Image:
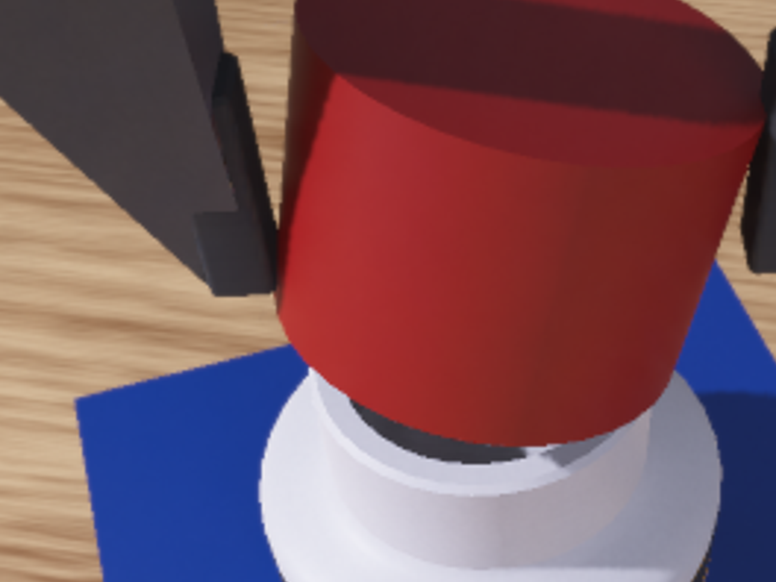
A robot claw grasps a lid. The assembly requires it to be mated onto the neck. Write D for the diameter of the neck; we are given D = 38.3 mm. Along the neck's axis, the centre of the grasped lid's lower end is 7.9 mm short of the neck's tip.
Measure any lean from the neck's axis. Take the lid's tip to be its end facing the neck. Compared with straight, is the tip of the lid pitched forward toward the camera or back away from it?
The tip is pitched forward toward the camera.
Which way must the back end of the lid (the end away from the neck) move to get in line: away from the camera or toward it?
Toward it
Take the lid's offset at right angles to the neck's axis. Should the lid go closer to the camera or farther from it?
Farther
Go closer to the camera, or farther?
Farther.
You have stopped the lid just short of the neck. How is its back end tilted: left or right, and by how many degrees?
Right, 13°
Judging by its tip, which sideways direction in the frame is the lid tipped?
Left
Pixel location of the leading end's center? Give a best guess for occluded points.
(479, 312)
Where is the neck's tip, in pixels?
(481, 351)
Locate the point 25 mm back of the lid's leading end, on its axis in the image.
(528, 82)
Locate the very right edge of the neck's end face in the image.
(647, 339)
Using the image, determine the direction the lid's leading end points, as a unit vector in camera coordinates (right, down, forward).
[-0.19, 0.68, 0.71]
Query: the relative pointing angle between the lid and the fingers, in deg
15°
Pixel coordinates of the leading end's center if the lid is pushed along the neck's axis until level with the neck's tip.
(482, 364)
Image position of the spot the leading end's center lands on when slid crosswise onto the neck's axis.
(477, 299)
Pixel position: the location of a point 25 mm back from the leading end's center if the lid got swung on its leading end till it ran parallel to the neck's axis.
(464, 105)
